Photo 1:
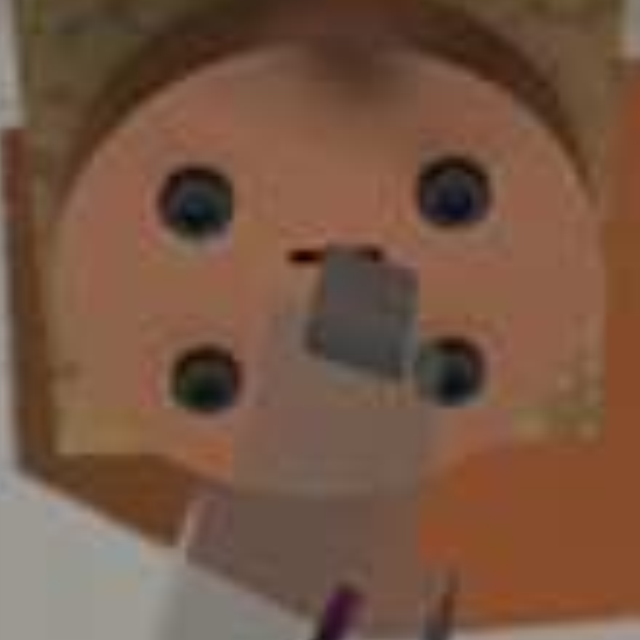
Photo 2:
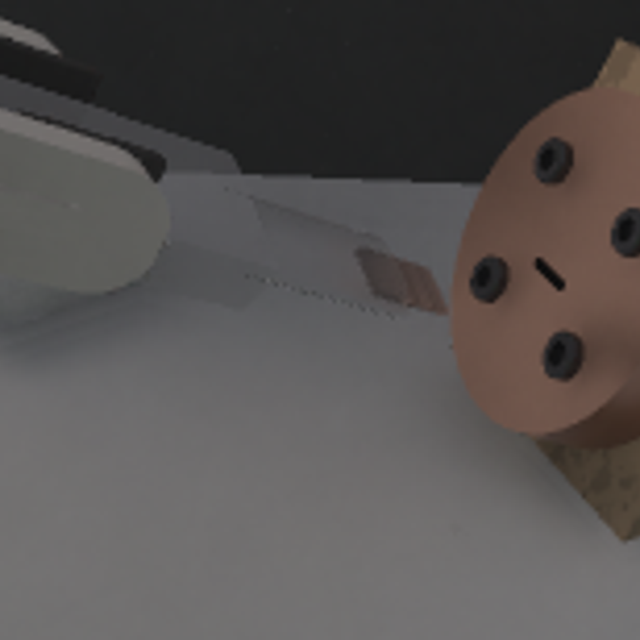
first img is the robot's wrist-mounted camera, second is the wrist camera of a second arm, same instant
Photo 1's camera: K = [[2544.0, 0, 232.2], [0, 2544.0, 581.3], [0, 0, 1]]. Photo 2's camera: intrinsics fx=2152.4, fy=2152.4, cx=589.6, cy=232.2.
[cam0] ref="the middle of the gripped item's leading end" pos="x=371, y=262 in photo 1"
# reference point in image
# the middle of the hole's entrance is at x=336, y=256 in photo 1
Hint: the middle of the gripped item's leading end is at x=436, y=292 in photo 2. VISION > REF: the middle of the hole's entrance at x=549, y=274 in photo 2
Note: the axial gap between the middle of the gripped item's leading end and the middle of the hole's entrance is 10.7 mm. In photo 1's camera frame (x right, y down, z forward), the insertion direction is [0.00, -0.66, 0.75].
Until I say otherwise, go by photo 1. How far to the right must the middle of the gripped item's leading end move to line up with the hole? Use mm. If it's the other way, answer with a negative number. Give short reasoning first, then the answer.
Tip at x=371, y=262, hole at x=336, y=256
Gap along the axis ≈ 10.7 mm
Pushed straight in, it lands at x=364, y=175
Its miss has a component of 34.3 px to the right
Scale that way ≈ 14.32 px/mm
Offset = 34.3 / 14.32 = 2.4 mm
So: -2.4
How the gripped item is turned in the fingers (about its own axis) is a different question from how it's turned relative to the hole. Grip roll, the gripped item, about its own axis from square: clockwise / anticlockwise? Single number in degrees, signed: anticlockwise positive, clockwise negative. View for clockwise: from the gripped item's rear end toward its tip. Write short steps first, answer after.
Across its tip, its midline runs from x=324, y=246 to x=418, y=278
Square in the fingers, that would run from x=322, y=259 to x=421, y=265
So it's rolled about 19° clockwise
So: -19
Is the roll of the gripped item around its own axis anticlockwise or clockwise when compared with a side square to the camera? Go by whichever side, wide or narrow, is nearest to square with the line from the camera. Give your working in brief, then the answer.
Across its tip, its midline runs from x=324, y=246 to x=418, y=278
Square to the camera, that would run from x=322, y=253 to x=421, y=272
So it's rolled about 10° clockwise
So: clockwise
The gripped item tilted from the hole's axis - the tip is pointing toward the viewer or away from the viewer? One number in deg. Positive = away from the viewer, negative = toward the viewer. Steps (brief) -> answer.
If it were straight, the gripped item would be seen about 34° from end-on
It's seen about 37° from end-on
Its rear end leans 37 - 34 = 3° away from the viewer, so its tip points toward the viewer
So: -3
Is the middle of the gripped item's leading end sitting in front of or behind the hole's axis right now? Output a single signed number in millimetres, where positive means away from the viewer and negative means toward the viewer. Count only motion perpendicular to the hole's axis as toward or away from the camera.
-6.5
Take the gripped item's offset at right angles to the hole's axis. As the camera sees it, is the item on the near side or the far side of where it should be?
the near side
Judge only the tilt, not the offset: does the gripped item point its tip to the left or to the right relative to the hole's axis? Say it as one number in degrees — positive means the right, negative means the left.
+9
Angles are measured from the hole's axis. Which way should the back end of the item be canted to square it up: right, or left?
It should be canted right.
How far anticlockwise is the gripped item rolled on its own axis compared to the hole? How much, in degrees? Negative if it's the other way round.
-19
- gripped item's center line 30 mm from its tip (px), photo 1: x=312, y=576
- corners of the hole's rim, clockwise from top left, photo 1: x=287, y=250, x=384, y=247, x=384, y=262, x=288, y=265
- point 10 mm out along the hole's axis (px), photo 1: x=341, y=339
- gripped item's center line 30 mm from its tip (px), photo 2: x=225, y=227
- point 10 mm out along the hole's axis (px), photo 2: x=478, y=250
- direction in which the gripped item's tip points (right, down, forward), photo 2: [0.63, 0.23, 0.74]
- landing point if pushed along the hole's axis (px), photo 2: x=512, y=316
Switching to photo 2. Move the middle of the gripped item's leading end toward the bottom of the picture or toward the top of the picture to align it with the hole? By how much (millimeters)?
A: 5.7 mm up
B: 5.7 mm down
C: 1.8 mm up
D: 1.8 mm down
A
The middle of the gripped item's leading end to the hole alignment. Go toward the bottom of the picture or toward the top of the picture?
up
